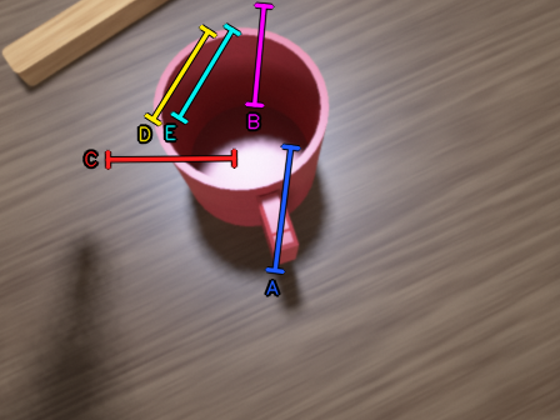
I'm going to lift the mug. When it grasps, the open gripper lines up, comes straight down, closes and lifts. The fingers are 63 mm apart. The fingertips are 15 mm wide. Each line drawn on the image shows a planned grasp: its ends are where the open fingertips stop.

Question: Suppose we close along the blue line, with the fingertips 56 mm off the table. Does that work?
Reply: Yes
